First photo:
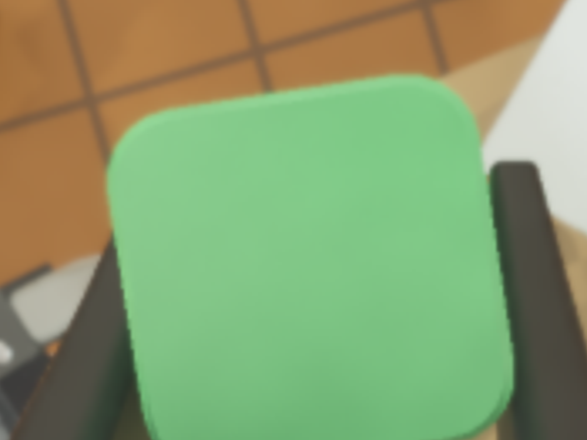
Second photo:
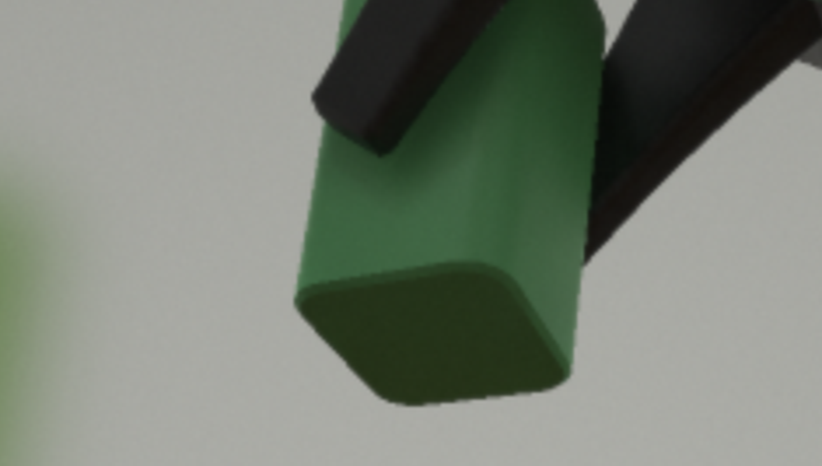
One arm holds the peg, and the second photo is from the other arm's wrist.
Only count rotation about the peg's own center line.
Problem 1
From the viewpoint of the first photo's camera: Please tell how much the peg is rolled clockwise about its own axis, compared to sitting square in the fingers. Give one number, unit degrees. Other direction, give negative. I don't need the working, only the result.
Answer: -9
